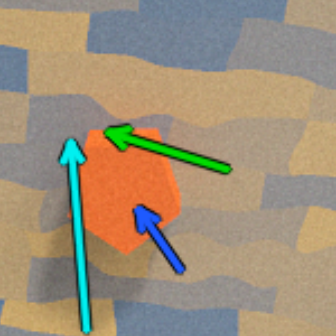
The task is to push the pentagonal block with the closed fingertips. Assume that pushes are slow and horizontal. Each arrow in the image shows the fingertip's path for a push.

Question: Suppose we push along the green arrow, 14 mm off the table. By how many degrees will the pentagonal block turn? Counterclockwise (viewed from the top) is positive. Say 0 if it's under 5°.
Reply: 49
